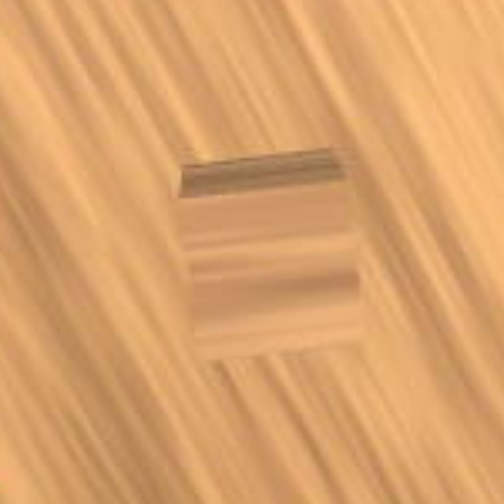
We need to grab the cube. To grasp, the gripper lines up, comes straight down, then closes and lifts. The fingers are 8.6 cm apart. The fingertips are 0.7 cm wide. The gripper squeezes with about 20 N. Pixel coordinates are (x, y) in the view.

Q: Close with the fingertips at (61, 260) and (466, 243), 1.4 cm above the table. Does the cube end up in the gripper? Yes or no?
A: Yes
